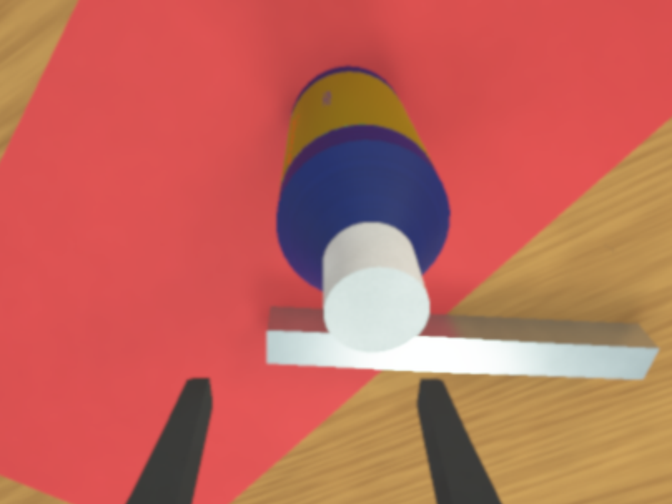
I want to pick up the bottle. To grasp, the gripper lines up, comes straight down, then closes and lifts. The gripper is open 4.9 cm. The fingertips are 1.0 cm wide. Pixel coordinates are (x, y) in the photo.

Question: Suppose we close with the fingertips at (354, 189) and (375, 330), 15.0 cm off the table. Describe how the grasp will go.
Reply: It's held firmly, and lifts cleanly.
